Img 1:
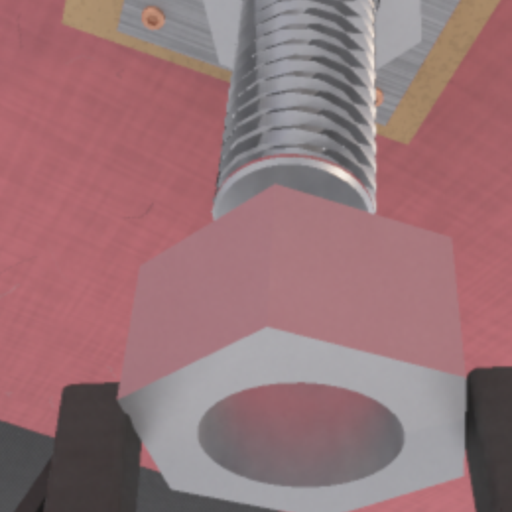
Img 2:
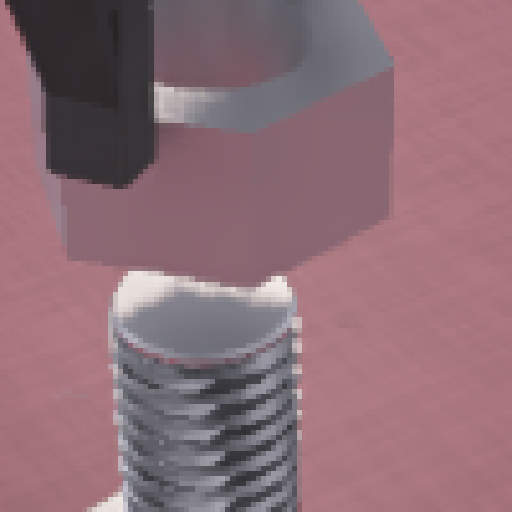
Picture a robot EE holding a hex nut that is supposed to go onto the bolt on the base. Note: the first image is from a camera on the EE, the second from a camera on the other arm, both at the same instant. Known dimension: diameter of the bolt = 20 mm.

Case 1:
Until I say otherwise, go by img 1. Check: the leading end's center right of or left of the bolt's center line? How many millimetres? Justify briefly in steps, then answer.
Leading end at (304, 307), bolt at (293, 223)
Gap along the axis ≈ 12.3 mm
Pushed straight on, it lands at (309, 226)
Its miss has a component of 16.0 px right
Scale that way ≈ 8.44 px/mm
Offset = 16.0 / 8.44 = 1.9 mm
=> Right, 1.9 mm
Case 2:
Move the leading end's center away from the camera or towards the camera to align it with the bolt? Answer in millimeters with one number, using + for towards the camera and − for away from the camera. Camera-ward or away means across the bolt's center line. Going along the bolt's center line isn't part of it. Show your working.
Img 1: leading end at (304, 307), bolt at (293, 223)
Img 2: leading end at (210, 190), bolt at (203, 300)
Let g be the gap along the axis, d the offset away from img 1's camera, and s the offset to the right in img 1
s ≈ 1.9 mm
In img 1 it looks 9.0 mm out along the axis: 0.71 g + 0.7 d - 0.01 s = 9.0
In img 2 it looks 10.9 mm out along the axis: 0.81 g - 0.3 d + 0.5 s = 10.9
Solving: g = 12.4 mm, d = 0.3 mm
=> 0.3
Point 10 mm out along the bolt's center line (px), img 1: (288, 288)
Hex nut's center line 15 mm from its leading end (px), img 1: (301, 423)
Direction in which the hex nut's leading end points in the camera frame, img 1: [0.04, -0.84, 0.55]
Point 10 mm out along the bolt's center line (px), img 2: (199, 218)
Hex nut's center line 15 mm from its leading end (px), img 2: (207, 55)
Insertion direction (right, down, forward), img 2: [-0.02, 0.74, 0.67]
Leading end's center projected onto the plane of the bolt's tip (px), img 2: (214, 291)
